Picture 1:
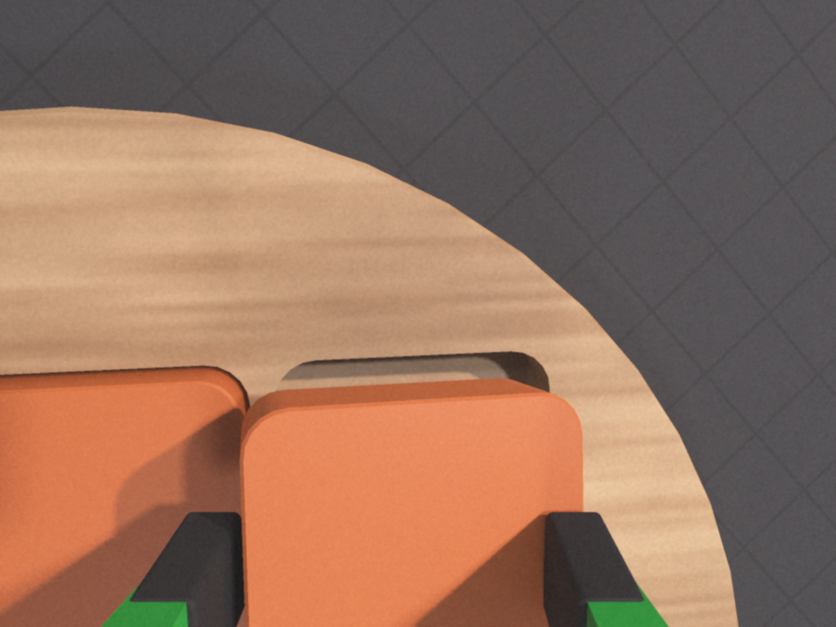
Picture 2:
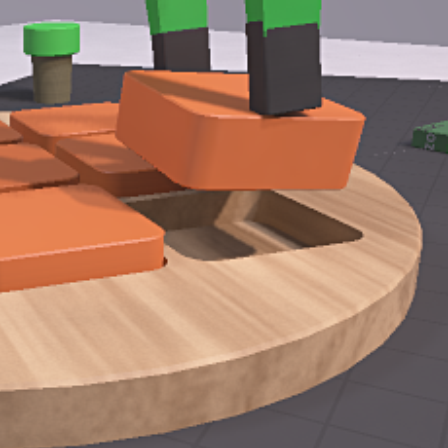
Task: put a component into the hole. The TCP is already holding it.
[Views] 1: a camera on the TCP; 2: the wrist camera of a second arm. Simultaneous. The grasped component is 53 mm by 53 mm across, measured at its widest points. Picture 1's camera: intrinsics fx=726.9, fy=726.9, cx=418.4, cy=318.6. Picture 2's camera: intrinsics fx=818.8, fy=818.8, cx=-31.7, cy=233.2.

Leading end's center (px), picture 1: (397, 530)
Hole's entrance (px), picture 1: (417, 489)
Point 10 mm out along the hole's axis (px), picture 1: (425, 509)
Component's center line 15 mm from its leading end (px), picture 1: (416, 561)
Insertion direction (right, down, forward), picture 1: [-0.14, -0.15, 0.98]
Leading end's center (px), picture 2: (223, 159)
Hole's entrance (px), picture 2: (232, 219)
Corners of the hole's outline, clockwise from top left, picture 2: (109, 204), (261, 185), (377, 238), (195, 264)
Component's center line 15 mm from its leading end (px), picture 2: (234, 110)
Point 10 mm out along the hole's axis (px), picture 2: (234, 187)
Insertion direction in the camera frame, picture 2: [0.04, 0.94, 0.34]
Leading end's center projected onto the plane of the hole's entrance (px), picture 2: (220, 214)
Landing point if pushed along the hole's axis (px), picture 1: (387, 493)
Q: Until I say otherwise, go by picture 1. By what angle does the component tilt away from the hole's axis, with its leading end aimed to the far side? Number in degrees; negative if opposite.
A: 5
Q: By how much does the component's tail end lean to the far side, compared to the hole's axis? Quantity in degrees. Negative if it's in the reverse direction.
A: -5
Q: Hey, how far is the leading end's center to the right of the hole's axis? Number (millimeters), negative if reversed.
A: -6
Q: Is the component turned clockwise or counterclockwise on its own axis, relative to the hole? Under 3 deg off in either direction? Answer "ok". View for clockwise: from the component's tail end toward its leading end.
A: ok
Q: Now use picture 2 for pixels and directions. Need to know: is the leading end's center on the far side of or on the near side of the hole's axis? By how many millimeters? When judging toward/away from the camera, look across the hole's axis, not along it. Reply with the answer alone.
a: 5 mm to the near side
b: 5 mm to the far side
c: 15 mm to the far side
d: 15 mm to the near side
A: b
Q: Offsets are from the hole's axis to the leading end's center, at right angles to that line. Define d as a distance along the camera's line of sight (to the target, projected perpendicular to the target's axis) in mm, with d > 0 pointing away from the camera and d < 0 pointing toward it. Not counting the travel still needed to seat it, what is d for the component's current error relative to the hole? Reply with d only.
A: 5
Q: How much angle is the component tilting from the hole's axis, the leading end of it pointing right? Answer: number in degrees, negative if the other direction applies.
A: -8
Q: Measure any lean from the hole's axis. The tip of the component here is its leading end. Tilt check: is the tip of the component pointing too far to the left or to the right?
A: left
